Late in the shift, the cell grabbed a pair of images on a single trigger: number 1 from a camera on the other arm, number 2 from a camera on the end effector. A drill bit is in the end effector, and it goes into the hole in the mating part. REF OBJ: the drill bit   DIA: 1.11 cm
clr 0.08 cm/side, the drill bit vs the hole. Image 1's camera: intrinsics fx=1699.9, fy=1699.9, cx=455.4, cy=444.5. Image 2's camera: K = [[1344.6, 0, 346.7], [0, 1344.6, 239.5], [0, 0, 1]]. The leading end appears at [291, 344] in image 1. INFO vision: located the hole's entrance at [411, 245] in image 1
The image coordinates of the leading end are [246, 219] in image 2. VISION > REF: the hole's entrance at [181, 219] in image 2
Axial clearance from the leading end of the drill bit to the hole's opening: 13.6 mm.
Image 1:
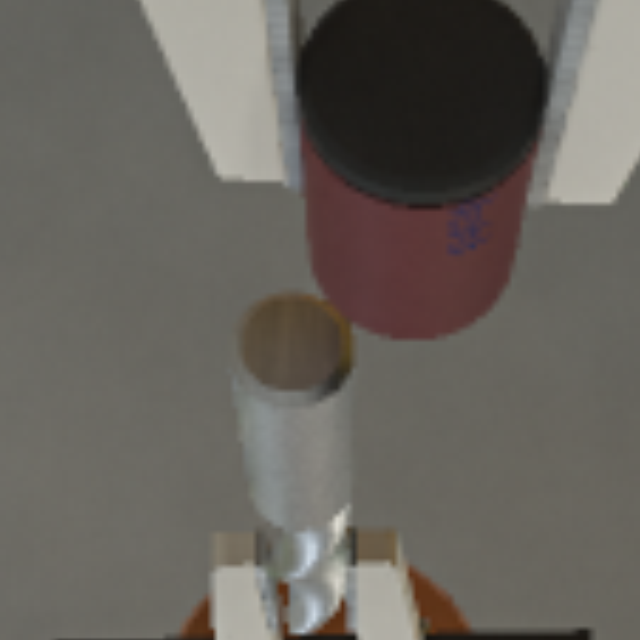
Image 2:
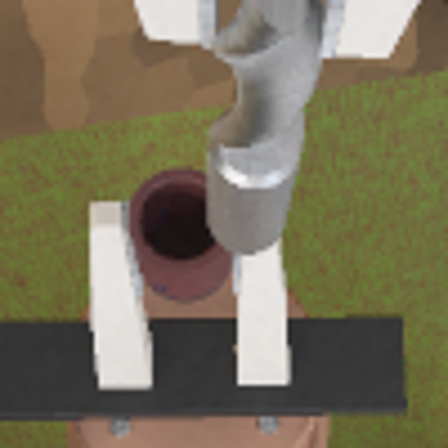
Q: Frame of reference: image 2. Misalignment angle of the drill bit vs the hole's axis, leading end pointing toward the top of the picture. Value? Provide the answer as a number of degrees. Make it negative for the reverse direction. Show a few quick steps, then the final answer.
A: Leading end at [246, 219]
50 mm back along its center line: [259, 108]
If it were straight, that would be at [255, 104]
The difference has a component of 3.9 px toward the bottom of the picture
At about 8.68 px/mm, that's 3.9 / 8.68 = 0.4 mm
Its rear end leans asin(0.4 / 50) = 0° that way
=> 0
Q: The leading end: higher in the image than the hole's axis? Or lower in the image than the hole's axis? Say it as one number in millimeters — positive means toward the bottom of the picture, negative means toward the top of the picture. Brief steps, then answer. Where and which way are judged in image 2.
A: Leading end at [246, 219], hole at [181, 219]
Gap along the axis ≈ 13.6 mm
Pushed straight in, it lands at [245, 241]
Its miss has a component of 21.2 px toward the bottom of the picture
Scale that way ≈ 6.26 px/mm
Offset = 21.2 / 6.26 = 3.4 mm
=> 3.4
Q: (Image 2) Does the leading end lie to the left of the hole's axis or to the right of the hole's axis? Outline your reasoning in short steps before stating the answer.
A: Leading end at [246, 219], hole at [181, 219]
Gap along the axis ≈ 13.6 mm
Pushed straight in, it lands at [245, 241]
Its miss has a component of 64.4 px to the right
Scale that way ≈ 6.49 px/mm
Offset = 64.4 / 6.49 = 9.9 mm
=> Right
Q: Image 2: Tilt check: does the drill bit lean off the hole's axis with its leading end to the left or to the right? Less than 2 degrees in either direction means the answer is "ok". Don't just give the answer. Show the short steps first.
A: Leading end at [246, 219]
50 mm back along its center line: [259, 108]
If it were straight, that would be at [255, 104]
The difference has a component of 4.3 px to the right
At about 9.18 px/mm, that's 4.3 / 9.18 = 0.5 mm
Its rear end leans asin(0.5 / 50) = 1° that way, so its leading end points to the left
=> ok
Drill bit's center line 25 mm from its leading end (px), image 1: [298, 443]
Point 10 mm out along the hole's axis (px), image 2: [179, 202]
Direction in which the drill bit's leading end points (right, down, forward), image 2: [-0.10, 0.23, 0.97]
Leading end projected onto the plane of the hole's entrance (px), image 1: [285, 278]
